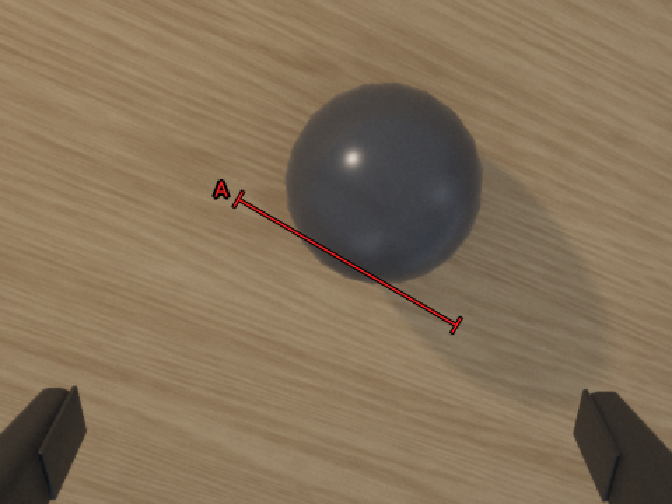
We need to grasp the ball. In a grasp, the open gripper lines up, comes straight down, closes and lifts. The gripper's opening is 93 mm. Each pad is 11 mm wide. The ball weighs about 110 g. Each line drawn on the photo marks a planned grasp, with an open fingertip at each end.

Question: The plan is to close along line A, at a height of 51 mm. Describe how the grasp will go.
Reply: It slips out as the fingers close.
